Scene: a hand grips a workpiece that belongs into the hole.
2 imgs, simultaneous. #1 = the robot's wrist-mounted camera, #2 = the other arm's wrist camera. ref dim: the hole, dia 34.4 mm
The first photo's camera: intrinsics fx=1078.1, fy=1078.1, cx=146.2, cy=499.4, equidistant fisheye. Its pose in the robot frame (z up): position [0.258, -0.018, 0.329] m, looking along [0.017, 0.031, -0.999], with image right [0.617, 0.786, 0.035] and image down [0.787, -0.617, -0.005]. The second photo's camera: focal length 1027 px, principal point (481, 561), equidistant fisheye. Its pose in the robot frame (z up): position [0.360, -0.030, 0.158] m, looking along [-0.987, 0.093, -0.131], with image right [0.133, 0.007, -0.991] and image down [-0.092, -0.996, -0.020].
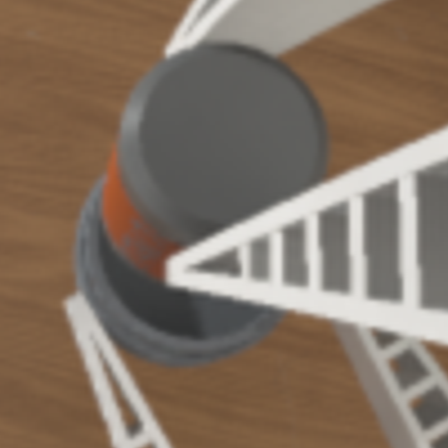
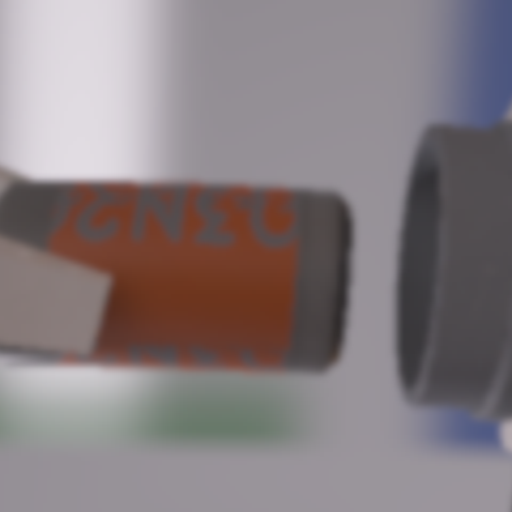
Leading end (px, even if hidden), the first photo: (179, 210)
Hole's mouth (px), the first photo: (198, 239)
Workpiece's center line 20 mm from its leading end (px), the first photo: (196, 184)
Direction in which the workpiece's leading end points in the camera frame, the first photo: [-0.09, -0.08, 0.99]
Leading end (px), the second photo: (343, 283)
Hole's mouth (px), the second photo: (415, 264)
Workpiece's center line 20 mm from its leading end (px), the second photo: (197, 276)
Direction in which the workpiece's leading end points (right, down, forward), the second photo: [0.97, 0.02, 0.23]
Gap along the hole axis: 9.1 mm
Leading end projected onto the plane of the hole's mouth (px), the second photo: (409, 287)
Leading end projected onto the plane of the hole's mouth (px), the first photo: (173, 220)
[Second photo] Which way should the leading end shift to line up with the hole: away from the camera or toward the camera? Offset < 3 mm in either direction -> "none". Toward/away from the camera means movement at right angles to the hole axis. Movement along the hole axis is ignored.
Toward
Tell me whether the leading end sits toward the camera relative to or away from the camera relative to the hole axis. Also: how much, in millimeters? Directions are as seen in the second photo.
Away, 4.4 mm
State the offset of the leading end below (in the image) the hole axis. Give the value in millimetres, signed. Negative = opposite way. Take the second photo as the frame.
3.3
